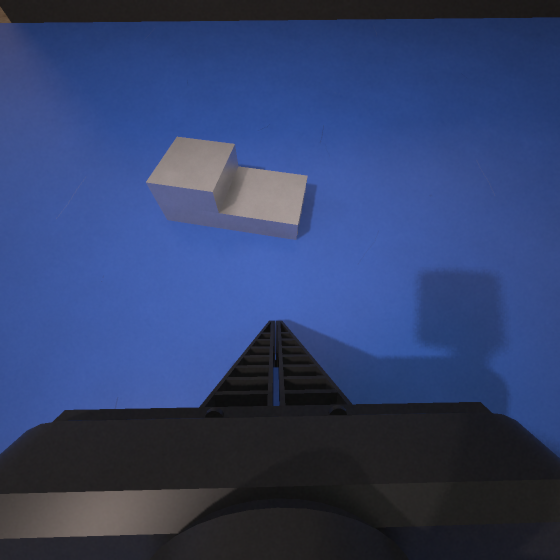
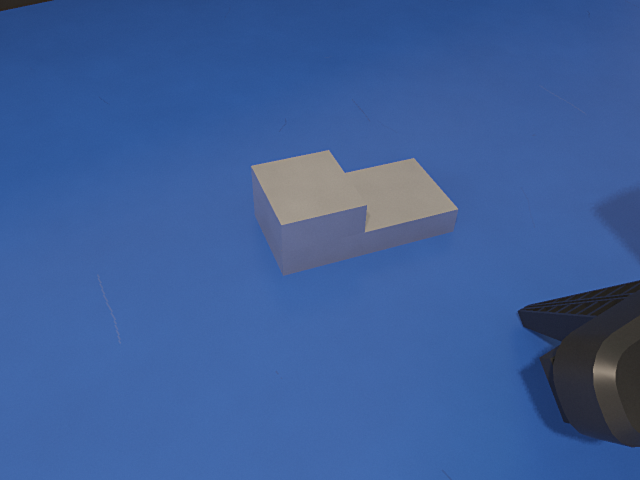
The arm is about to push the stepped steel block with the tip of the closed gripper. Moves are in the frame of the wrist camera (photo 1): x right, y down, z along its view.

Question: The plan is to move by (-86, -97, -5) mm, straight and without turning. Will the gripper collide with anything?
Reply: No.
